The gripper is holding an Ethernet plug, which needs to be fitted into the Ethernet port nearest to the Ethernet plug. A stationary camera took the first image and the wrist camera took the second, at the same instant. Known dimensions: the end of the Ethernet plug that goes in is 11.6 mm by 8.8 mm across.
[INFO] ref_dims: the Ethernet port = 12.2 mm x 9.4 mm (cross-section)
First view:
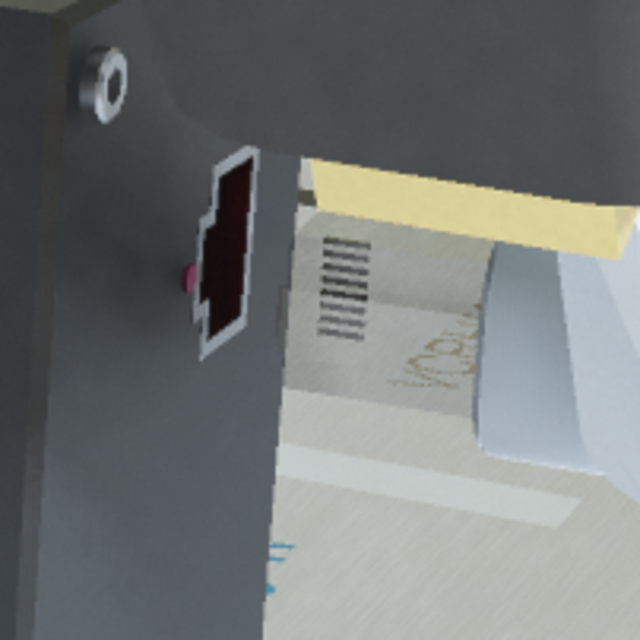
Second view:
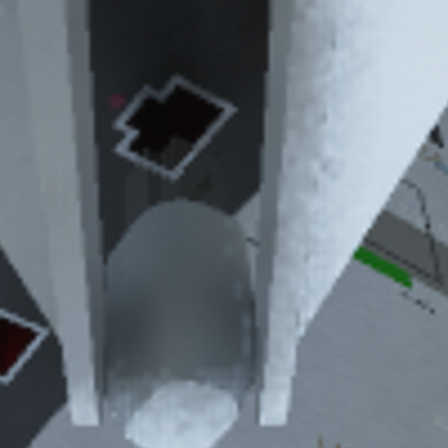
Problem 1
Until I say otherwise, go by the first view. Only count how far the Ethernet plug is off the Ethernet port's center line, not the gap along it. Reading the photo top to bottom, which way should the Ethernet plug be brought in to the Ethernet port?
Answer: Toward the top

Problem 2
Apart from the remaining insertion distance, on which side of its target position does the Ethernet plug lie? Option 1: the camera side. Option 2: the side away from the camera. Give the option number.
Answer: 2
